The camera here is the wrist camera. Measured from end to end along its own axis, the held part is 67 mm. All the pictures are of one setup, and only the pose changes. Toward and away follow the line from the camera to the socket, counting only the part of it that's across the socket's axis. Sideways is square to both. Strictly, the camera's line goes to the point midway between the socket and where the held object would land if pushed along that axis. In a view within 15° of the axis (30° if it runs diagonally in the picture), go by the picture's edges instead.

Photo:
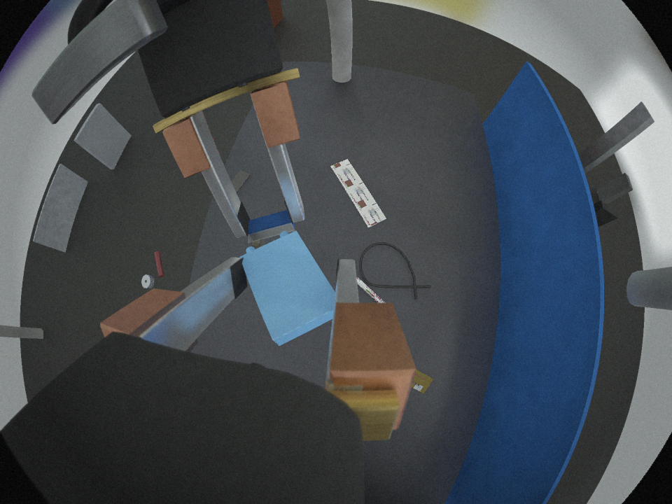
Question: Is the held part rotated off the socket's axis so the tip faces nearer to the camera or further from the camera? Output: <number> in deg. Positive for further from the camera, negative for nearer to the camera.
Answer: 7

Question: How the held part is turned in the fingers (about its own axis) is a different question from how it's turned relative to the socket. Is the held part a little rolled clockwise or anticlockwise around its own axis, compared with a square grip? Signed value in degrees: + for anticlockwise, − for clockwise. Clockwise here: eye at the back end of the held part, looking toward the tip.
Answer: 1

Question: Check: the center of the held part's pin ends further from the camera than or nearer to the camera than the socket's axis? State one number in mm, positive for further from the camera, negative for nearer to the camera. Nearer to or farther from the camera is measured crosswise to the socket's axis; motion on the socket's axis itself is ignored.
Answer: -9.3

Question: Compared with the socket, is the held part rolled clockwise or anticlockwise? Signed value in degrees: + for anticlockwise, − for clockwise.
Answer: -6

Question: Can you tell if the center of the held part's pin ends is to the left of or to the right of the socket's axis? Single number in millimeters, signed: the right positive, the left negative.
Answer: -3.7
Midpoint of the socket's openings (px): [271, 241]

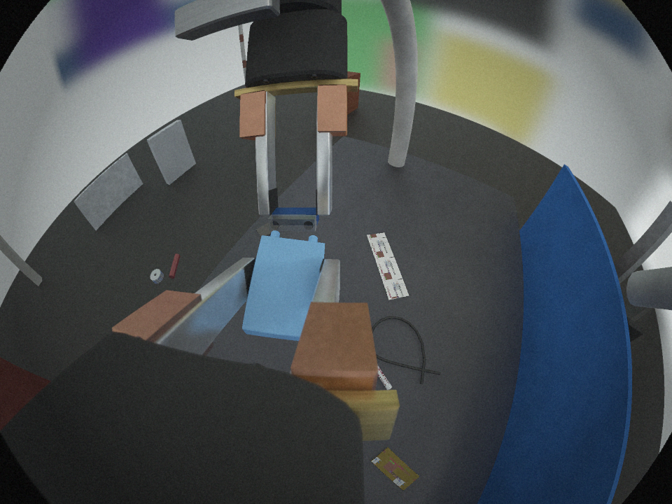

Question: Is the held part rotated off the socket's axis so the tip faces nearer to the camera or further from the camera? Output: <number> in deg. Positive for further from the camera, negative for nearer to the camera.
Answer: -22

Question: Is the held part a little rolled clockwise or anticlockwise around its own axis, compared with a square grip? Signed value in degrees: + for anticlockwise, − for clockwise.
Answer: -12

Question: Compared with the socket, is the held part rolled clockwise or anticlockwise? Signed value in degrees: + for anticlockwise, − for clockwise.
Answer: -12

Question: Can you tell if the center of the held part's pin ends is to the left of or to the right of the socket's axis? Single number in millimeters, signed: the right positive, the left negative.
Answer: 5.1
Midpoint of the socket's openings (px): [291, 225]

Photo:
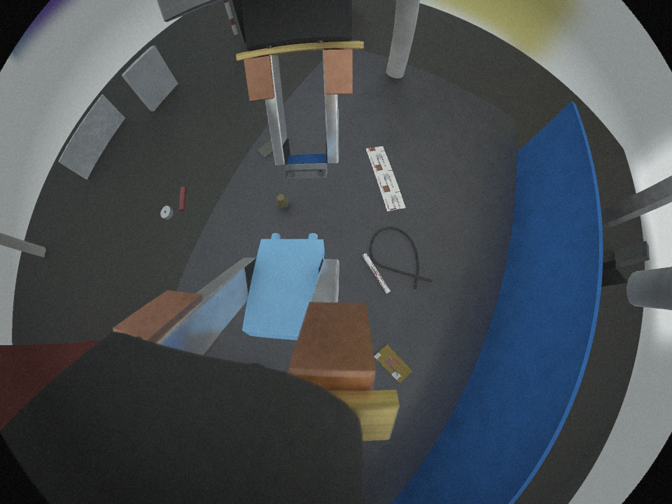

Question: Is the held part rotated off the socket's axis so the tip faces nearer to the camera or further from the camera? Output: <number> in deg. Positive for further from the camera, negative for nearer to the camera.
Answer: 0

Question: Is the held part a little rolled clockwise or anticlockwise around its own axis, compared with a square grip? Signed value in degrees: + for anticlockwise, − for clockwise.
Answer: 0

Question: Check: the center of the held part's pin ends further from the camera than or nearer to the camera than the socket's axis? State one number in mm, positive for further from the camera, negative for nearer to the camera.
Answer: 0.0

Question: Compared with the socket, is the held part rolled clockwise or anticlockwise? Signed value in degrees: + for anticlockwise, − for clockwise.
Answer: 0

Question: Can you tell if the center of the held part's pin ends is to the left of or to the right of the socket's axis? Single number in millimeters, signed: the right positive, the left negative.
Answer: 0.0
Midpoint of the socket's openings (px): [305, 173]

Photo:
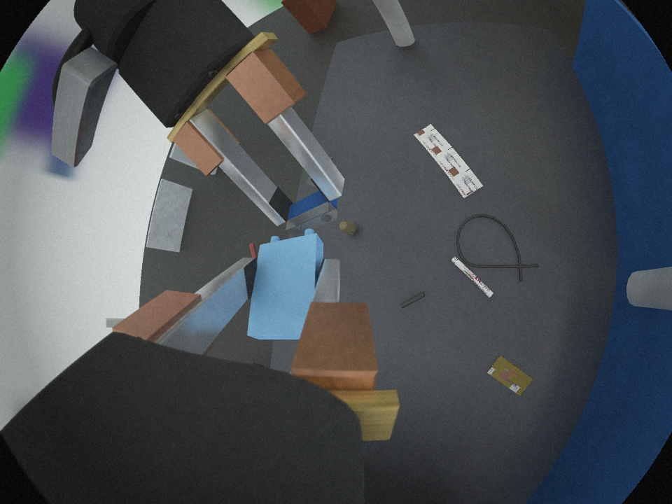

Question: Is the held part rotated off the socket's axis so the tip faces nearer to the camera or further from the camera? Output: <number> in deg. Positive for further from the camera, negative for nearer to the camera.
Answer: -1

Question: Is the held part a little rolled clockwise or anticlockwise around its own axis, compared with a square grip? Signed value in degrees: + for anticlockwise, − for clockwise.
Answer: 16

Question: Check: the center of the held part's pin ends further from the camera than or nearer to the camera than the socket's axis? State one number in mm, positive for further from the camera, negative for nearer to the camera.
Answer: 8.6

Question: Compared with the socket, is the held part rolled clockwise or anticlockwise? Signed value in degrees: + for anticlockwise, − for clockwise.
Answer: -16

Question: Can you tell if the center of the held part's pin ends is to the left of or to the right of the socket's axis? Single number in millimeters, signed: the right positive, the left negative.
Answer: -10.8
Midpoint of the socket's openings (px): [310, 225]

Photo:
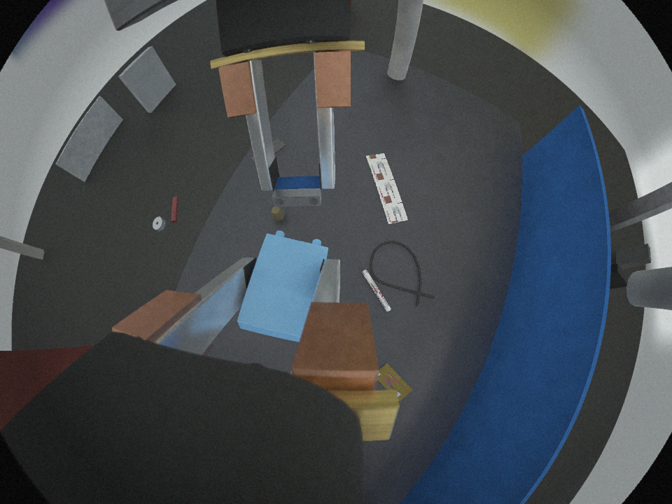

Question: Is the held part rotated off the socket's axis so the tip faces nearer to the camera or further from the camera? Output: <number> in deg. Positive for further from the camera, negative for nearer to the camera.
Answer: 4

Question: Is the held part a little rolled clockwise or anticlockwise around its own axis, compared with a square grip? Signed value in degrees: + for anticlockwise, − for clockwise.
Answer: -15

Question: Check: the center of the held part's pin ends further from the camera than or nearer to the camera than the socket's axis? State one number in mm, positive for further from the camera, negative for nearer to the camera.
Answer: 5.2

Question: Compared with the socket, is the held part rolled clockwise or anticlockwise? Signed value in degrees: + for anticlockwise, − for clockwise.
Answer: -15

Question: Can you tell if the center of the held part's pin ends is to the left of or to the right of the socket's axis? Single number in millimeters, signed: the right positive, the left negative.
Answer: 6.0
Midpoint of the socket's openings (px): [296, 201]
